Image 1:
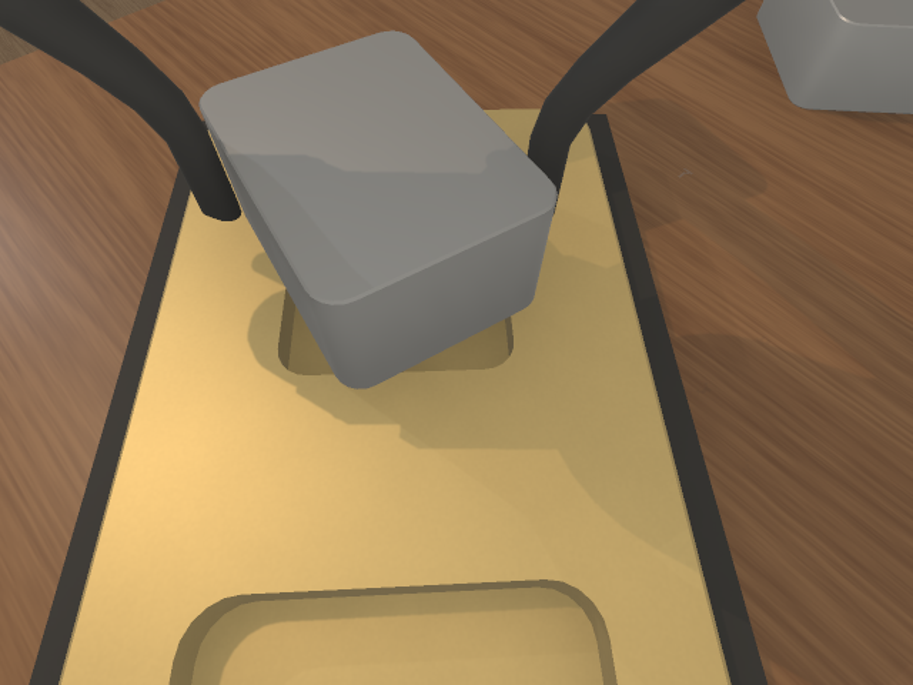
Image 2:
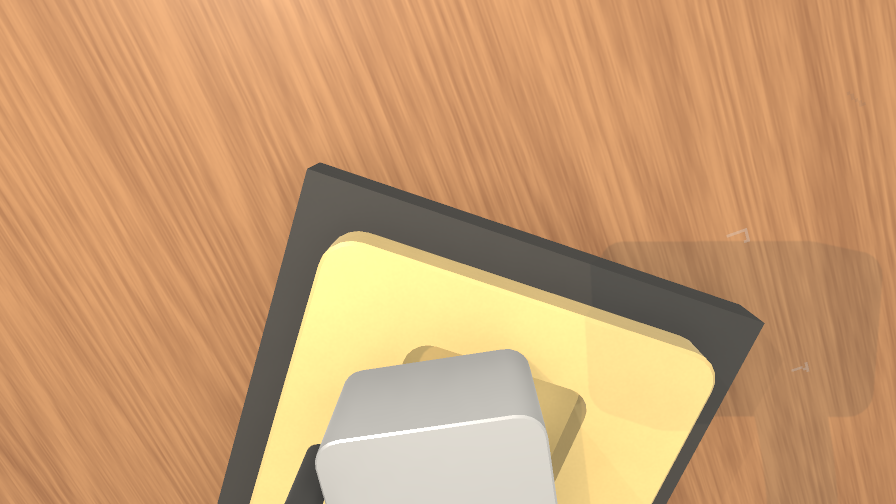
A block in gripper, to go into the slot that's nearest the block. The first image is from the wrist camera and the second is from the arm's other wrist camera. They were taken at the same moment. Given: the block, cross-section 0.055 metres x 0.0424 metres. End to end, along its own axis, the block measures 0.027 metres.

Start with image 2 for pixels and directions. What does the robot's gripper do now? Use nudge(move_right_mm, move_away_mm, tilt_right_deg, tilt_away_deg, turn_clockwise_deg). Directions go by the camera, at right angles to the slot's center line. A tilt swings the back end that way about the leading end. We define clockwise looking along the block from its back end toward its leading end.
nudge(2.4, 1.7, 0, 0, 29)
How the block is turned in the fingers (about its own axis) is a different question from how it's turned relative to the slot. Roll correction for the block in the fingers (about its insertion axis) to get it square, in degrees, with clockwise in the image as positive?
31°
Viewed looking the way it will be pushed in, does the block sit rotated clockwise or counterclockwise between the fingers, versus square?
counterclockwise
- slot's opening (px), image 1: (397, 251)
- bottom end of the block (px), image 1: (383, 248)
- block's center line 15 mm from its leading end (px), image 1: (376, 194)
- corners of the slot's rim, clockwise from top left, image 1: (302, 159), (492, 155), (517, 368), (274, 376)
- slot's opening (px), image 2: (462, 469)
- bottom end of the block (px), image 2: (452, 463)
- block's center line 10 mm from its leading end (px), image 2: (452, 492)
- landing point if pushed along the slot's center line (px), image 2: (452, 463)
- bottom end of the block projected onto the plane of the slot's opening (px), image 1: (383, 248)
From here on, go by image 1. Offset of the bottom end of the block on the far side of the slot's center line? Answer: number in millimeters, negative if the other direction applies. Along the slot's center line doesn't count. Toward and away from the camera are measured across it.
+1.1
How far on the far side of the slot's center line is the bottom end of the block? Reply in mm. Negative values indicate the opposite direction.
+1.1
